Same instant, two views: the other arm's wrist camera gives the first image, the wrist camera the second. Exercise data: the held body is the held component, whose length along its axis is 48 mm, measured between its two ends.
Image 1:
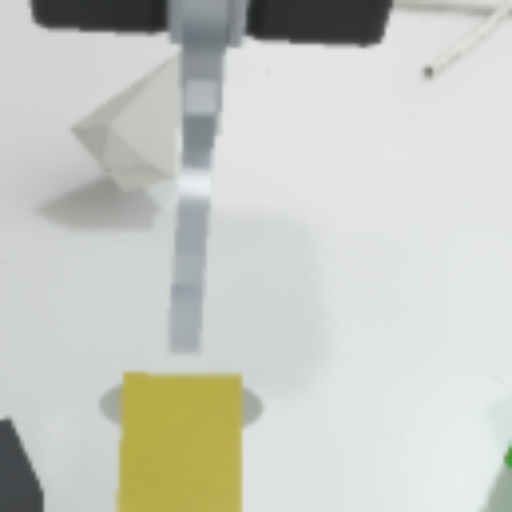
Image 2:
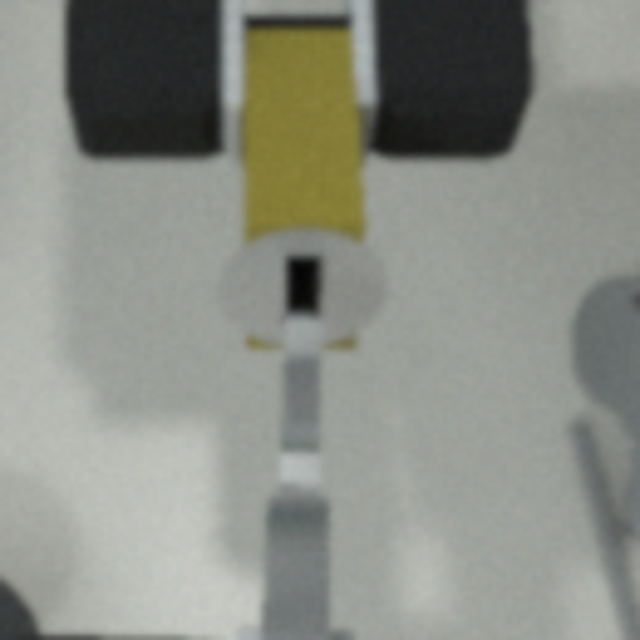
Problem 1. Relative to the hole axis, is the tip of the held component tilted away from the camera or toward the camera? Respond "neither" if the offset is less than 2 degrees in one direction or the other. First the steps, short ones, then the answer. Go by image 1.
Tip at (183, 349)
30 mm back along its center line: (205, 39)
If it were straight, that would be at (189, 58)
The difference has a component of 20.5 px toward the camera
At about 7.12 px/mm, that's 20.5 / 7.12 = 2.9 mm
Its back end leans asin(2.9 / 30) = 6° that way, so its tip points away from the camera
So: away

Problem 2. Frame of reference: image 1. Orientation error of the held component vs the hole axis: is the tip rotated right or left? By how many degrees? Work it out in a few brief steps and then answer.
Tip at (183, 349)
30 mm back along its center line: (205, 39)
If it were straight, that would be at (189, 58)
The difference has a component of 15.2 px right
At about 10.71 px/mm, that's 15.2 / 10.71 = 1.4 mm
Its back end leans asin(1.4 / 30) = 3° that way, so its tip points left
So: left, 3 degrees

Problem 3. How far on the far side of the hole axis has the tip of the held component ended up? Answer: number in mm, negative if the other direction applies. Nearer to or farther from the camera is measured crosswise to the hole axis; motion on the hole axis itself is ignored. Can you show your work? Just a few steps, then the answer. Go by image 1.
Image 1: tip at (183, 349), hole at (181, 408)
Image 2: tip at (303, 324), hole at (303, 290)
Let g be the gap along the axis, d the offset away from image 1's camera, and s the offset to the right in image 1
s ≈ 0.1 mm
In image 1 it looks 5.0 mm out along the axis: 0.93 g - 0.37 d = 5.0
In image 2 it looks 2.6 mm out along the axis: 0.73 g + 0.68 d - 0.03 s = 2.6
Solving: g = 4.8 mm, d = -1.4 mm
So: -1.4

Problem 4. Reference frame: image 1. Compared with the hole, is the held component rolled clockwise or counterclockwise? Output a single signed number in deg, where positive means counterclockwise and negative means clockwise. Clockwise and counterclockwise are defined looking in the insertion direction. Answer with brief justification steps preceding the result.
Across its tip, its midline runs from (167, 348) to (200, 350)
Matched to the hole, that would run from (167, 348) to (200, 350)
So it's rolled about 0°
So: 0

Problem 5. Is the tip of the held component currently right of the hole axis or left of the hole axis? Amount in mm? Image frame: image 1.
right, 0.1 mm
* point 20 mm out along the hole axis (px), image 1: (185, 203)
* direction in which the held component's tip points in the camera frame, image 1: [-0.07, 0.96, -0.25]
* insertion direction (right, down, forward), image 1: [-0.02, 0.94, -0.35]
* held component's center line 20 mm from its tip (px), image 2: (298, 519)
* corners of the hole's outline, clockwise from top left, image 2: (285, 254), (323, 254), (319, 324), (284, 324)
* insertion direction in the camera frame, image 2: [-0.02, -0.81, 0.59]
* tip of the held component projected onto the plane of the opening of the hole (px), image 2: (302, 278)
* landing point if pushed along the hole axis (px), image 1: (182, 402)
